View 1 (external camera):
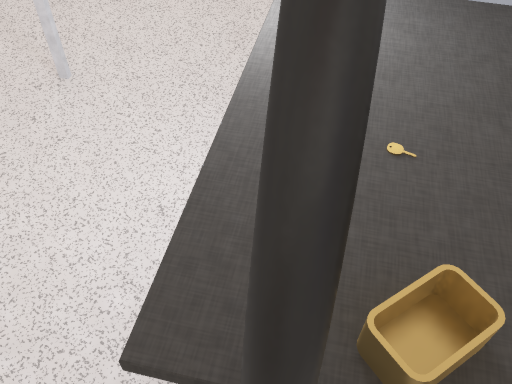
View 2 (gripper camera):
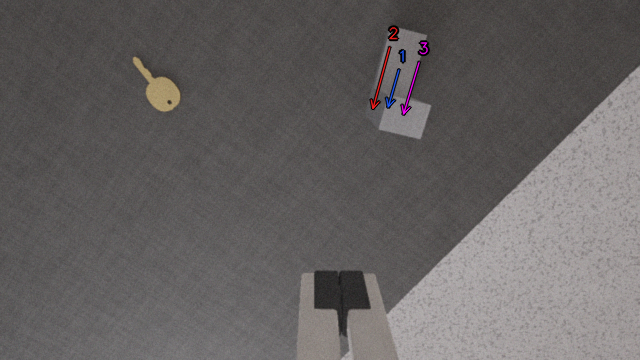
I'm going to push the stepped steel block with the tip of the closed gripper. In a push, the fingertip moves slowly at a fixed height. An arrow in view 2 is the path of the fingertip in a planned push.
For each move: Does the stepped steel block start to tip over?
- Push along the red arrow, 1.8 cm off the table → No.
